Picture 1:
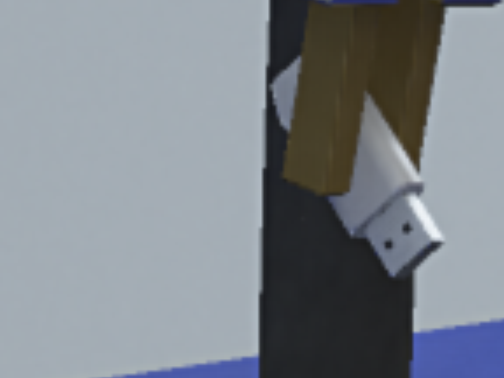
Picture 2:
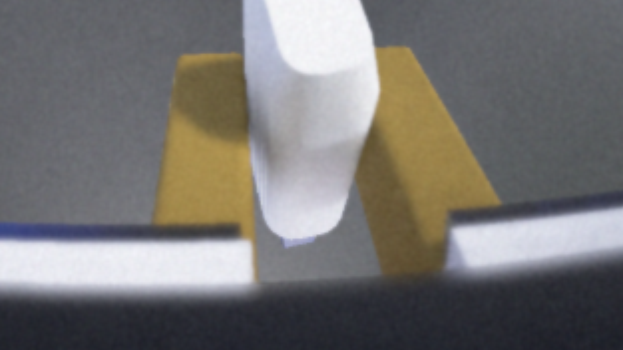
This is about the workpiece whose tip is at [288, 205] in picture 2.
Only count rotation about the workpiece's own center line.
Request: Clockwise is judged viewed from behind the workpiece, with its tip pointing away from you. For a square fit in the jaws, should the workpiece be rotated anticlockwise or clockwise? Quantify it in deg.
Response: Clockwise, 10°

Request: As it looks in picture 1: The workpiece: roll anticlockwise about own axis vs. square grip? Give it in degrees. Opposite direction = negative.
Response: -10

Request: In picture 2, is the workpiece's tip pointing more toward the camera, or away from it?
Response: Away

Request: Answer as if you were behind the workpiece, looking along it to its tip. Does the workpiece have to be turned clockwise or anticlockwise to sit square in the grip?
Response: Clockwise
